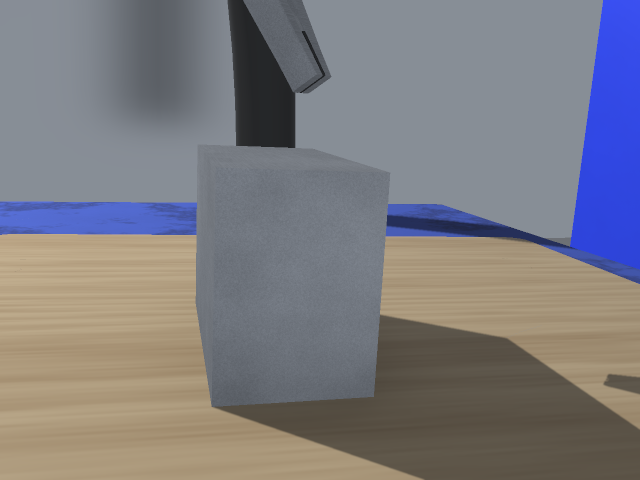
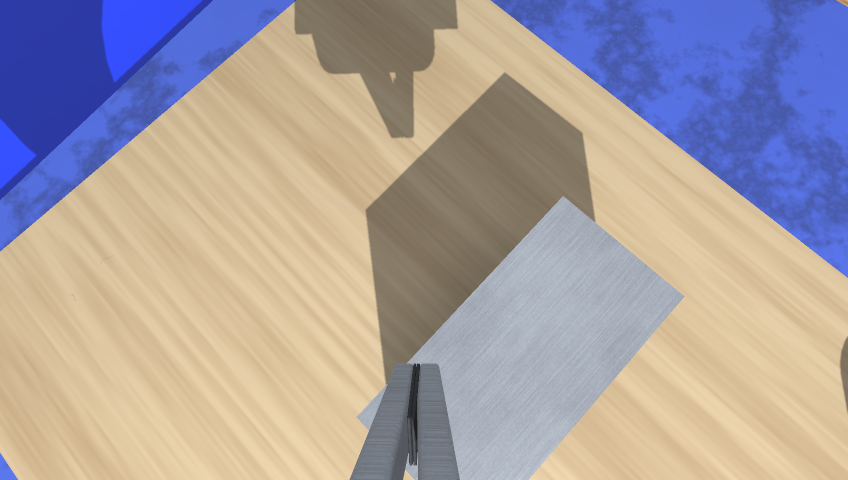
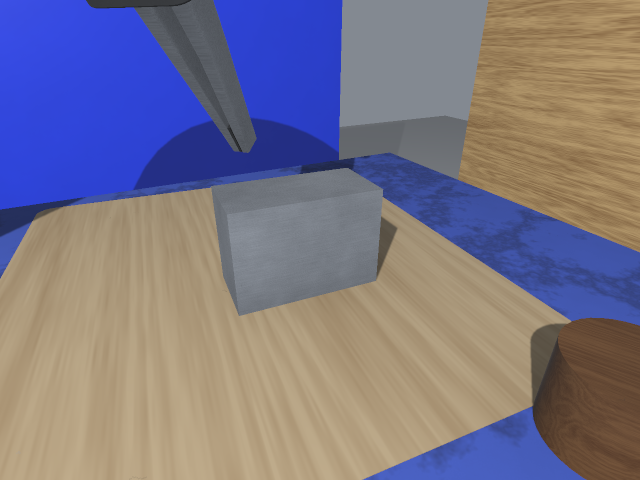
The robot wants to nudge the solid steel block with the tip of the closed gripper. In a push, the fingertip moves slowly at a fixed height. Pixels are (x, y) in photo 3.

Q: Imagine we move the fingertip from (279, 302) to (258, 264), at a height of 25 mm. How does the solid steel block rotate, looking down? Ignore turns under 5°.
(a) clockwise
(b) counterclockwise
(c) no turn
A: a
